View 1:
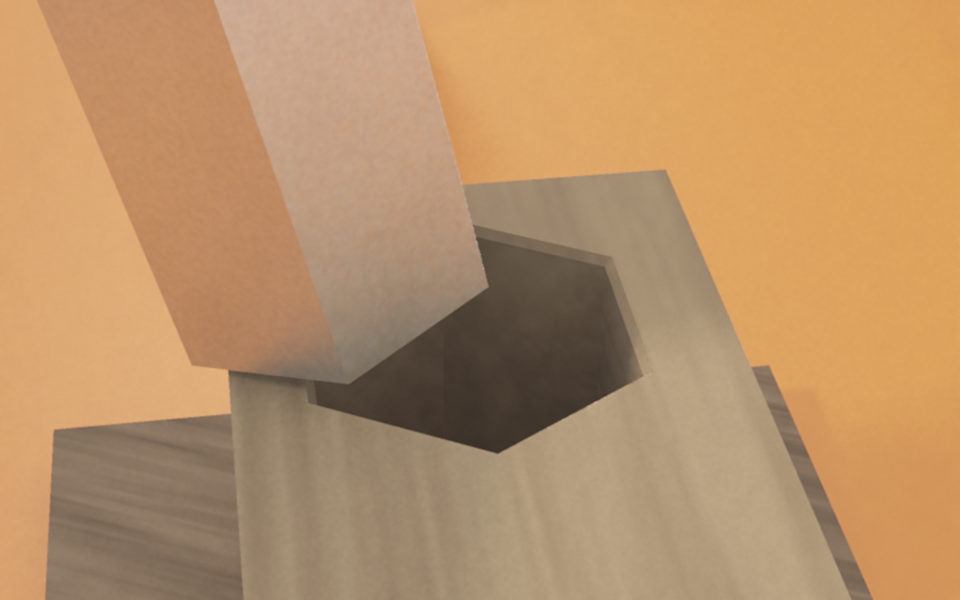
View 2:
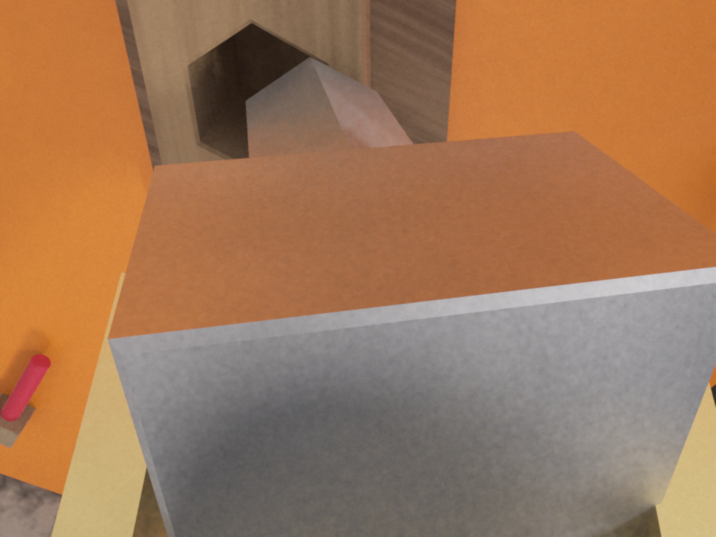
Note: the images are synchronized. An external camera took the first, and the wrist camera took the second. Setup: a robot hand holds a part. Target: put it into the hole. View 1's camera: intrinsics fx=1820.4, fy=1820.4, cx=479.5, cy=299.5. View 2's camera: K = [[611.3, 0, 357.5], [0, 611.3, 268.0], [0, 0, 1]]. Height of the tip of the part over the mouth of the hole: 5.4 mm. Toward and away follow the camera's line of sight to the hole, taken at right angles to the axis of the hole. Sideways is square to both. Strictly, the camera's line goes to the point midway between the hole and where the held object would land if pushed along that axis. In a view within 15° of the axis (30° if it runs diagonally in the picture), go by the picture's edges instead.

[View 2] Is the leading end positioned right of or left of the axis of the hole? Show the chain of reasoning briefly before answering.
Leading end at (314, 132), hole at (259, 106)
Gap along the axis ≈ 5.4 mm
Pushed straight in, it lands at (316, 125)
Its miss has a component of 59.8 px right
Scale that way ≈ 3.66 px/mm
Offset = 59.8 / 3.66 = 16.3 mm
=> right
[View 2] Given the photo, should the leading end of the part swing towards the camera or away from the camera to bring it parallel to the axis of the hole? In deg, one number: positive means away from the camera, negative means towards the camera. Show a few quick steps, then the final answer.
Leading end at (314, 132)
50 mm back along its center line: (341, 215)
If it were straight, that would be at (287, 223)
The difference has a component of 25.5 px towards the camera
At about 4.23 px/mm, that's 25.5 / 4.23 = 6.0 mm
Its back end leans asin(6.0 / 50) = 7° that way, so its leading end points away from the camera
=> -7
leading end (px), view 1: (331, 272)
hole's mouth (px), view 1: (468, 326)
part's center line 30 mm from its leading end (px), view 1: (260, 62)
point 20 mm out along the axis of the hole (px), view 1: (469, 184)
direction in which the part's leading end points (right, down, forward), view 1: [0.21, 0.74, 0.63]
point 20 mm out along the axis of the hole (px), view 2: (245, 133)
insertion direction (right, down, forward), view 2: [0.05, -0.56, 0.83]
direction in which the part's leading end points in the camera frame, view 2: [-0.17, -0.53, 0.83]
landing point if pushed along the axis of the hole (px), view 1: (333, 308)
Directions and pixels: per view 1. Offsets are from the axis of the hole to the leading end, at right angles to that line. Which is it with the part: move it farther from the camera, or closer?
Move it closer to the camera, 3.9 mm.
